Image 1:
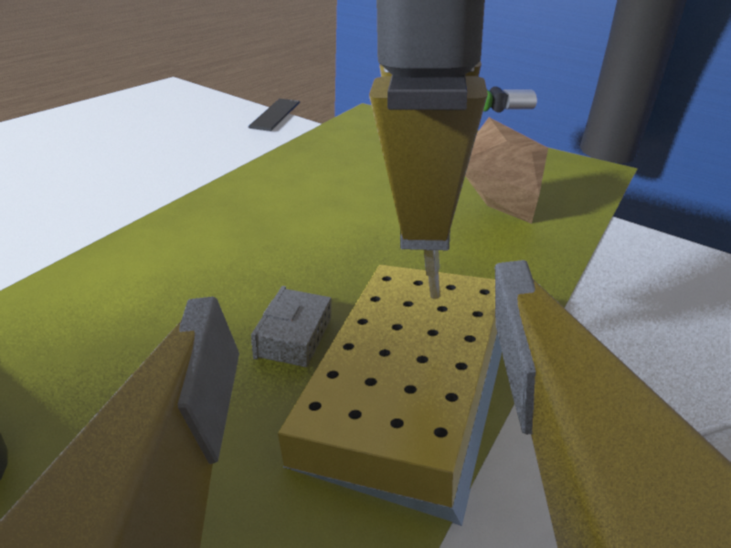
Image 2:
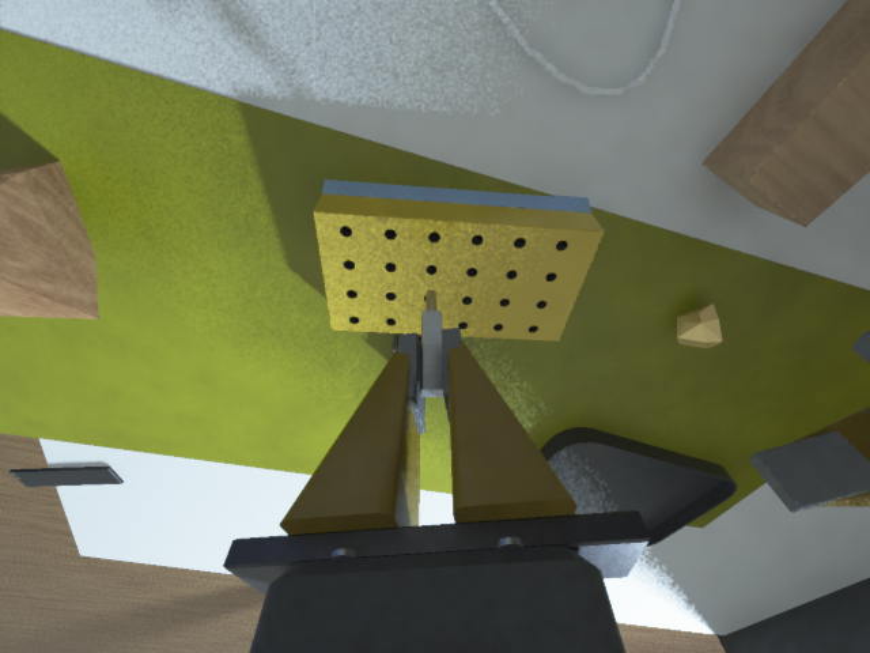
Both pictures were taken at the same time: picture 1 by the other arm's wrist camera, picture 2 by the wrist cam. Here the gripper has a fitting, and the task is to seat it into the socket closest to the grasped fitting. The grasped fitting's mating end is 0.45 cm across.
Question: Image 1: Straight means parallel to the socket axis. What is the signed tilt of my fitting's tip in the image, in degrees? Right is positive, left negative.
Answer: 5°
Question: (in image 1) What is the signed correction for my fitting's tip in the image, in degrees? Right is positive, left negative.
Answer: -5°
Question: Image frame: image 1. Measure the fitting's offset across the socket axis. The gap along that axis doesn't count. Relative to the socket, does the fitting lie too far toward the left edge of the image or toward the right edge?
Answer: It lies too far toward the right edge.
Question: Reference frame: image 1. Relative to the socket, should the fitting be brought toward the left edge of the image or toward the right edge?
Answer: It should be brought toward the left edge.
